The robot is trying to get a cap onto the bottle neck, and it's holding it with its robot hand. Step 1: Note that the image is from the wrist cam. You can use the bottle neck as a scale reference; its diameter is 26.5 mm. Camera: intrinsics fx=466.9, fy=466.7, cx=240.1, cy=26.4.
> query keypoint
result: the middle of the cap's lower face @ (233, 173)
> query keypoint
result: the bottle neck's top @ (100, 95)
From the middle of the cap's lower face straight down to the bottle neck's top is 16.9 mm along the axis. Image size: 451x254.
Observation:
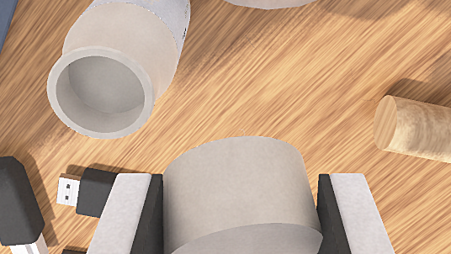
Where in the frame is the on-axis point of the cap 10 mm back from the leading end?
(240, 218)
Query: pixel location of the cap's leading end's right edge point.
(298, 172)
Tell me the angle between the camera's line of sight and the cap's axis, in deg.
64
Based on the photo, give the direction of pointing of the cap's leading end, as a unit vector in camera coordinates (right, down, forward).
[-0.14, -0.71, 0.69]
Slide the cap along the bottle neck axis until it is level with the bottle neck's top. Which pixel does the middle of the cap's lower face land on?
(234, 128)
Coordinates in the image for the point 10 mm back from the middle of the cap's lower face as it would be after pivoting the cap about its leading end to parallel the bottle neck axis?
(232, 206)
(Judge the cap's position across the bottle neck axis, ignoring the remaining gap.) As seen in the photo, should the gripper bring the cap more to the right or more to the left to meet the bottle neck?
It should bring it more to the left.
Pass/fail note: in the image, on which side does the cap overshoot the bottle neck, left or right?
Right
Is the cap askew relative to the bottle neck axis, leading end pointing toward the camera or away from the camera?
toward
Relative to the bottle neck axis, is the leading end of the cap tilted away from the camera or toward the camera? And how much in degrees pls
21 degrees toward
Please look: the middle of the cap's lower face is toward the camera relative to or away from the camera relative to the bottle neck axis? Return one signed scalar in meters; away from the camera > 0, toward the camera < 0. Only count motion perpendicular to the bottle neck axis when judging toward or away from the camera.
0.000
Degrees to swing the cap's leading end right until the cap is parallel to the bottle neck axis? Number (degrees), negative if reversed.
14
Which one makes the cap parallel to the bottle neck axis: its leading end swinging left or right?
right
